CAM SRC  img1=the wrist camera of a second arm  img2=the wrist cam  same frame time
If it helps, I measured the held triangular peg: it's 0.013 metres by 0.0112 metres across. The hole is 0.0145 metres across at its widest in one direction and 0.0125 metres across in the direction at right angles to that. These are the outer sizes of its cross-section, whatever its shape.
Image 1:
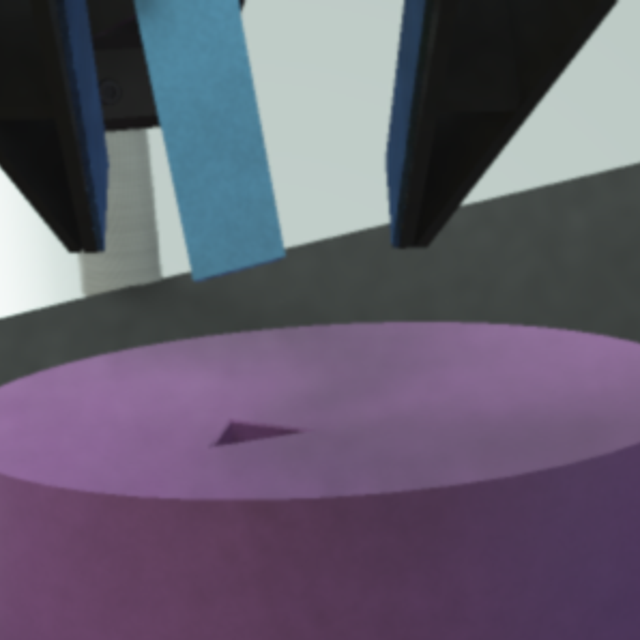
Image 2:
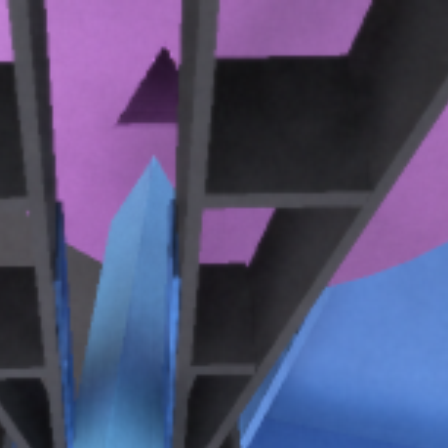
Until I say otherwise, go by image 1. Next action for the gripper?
Tilt the held triangular peg's tail end 7° to the right and 2° further from the camera, pivoting on its tip. Shift the held triangular peg 0.12 cm to the right and 0.22 cm further from the camera. Then slide it straight in.
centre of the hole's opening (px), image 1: [251, 431]
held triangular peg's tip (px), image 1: [230, 268]
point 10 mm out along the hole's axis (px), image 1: [246, 360]
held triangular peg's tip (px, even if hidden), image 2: [153, 200]
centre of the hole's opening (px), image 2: [162, 99]
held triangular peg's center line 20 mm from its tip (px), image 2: [138, 291]
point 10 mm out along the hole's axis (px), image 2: [164, 138]
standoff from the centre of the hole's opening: 2.27 cm
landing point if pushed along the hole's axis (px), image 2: [150, 109]
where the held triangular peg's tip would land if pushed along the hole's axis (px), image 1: [242, 436]
